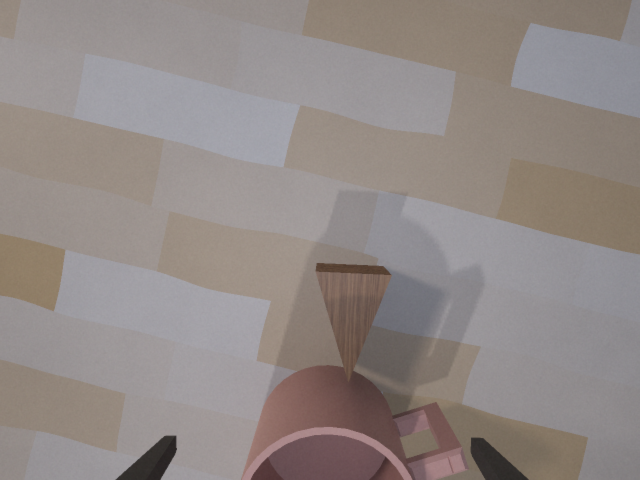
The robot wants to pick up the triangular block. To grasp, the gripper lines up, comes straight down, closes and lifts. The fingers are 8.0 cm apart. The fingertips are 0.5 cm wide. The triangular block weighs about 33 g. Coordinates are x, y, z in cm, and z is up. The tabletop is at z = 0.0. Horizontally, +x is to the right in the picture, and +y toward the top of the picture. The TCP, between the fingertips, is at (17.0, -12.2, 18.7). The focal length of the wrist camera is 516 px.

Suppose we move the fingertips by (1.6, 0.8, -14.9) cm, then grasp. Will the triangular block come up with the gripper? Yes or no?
Yes

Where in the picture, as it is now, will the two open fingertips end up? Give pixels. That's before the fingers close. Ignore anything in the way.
(281, 305) and (424, 306)

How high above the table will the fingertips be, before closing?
3.8 cm

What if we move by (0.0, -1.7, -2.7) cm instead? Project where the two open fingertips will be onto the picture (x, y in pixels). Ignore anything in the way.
(201, 456) and (446, 458)

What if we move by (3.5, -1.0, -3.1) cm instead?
(308, 429) and (549, 431)
